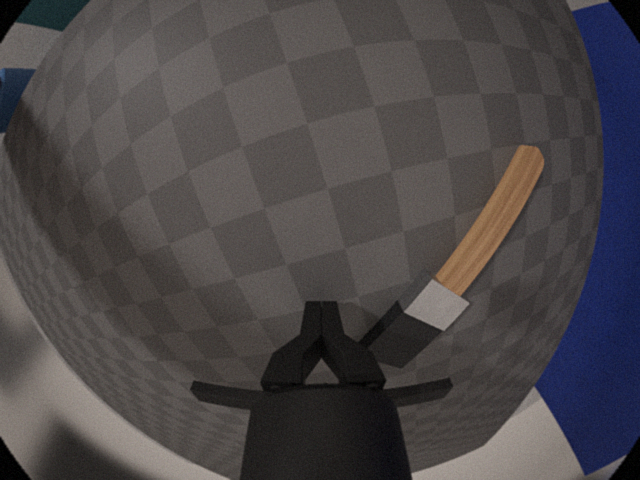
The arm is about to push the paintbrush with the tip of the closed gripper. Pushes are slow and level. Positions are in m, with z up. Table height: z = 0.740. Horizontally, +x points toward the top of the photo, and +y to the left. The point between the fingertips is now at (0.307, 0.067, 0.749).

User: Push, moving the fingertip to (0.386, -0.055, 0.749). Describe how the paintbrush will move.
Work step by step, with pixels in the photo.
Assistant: The push goes from (320, 314) to (520, 189).
In the photo, it goes mostly right.
The center of mass is at (449, 284).
The push's line passes above the center of mass.
Pushing right, above the center of mass, turns it clockwise.
Answer: It slides, and turns clockwise by about 10° (seen from above).

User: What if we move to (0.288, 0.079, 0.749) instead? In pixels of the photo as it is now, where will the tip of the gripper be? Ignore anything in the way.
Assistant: (302, 336)

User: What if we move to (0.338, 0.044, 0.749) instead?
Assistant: (365, 267)
